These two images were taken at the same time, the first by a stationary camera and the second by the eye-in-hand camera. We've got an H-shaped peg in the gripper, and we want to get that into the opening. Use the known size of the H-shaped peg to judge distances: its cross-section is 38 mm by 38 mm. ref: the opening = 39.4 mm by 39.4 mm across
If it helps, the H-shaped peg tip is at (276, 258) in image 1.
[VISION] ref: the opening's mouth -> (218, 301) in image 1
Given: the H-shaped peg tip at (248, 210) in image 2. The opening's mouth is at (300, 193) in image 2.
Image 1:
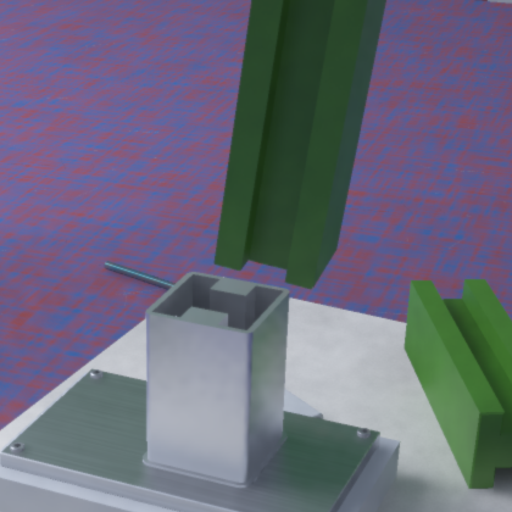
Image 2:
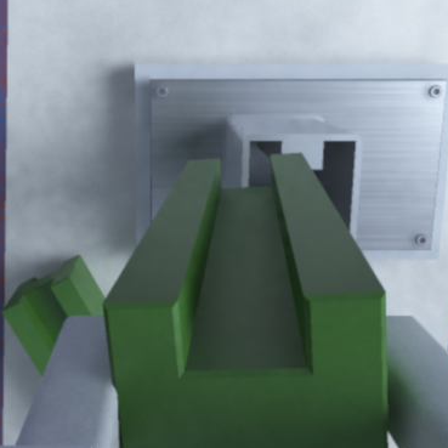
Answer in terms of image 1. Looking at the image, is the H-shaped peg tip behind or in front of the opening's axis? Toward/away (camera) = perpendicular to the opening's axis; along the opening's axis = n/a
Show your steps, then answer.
Image 1: tip at (276, 258), opening at (218, 301)
Image 2: tip at (248, 210), opening at (300, 193)
Let g be the gap along the axis, d the offset away from image 1's camera, and s the offset to the right in image 1
s ≈ 21.5 mm
In image 1 it looks 16.5 mm out along the axis: 0.91 g + 0.42 d - 0.01 s = 16.5
In image 2 it looks -8.3 mm out along the axis: 0.28 g + 0.87 d - 0.41 s = -8.3
Solving: g = 21.3 mm, d = -6.2 mm
So: in front
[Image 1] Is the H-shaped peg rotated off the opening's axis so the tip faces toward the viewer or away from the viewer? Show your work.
If it were straight, the H-shaped peg would be seen about 67° from end-on
It's seen about 65° from end-on
Its back end leans 67 - 65 = 2° toward the viewer, so its tip points away from the viewer
So: away
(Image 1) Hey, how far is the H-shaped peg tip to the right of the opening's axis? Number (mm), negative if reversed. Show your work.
Tip at (276, 258), opening at (218, 301)
Gap along the axis ≈ 21.2 mm
Pushed straight in, it lands at (274, 309)
Its miss has a component of 55.4 px to the right
Scale that way ≈ 2.58 px/mm
Offset = 55.4 / 2.58 = 21.5 mm
So: 21.5
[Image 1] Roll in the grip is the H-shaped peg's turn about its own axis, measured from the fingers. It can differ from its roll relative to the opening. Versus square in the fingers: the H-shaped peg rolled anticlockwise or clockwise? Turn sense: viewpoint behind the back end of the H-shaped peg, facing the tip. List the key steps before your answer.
Across its tip, its midline runs from (230, 246) to (322, 270)
Square in the fingers, that would run from (232, 245) to (321, 271)
So it's rolled about 5° anticlockwise
So: anticlockwise
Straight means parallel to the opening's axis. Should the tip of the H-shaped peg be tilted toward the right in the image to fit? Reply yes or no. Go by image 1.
yes
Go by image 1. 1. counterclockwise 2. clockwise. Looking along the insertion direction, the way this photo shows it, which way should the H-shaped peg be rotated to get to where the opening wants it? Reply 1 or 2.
2
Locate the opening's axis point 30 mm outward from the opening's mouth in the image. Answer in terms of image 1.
(220, 228)
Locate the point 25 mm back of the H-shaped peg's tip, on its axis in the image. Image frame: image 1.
(286, 196)
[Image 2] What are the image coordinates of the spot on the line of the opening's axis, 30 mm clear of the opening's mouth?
(318, 210)
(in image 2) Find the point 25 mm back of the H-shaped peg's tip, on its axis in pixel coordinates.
(248, 228)
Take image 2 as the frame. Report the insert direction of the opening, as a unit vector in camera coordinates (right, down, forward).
[0.00, -0.23, 0.97]
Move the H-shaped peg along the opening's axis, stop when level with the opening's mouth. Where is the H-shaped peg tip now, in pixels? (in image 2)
(241, 198)
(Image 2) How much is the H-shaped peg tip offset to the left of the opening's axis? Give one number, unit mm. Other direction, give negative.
22.3
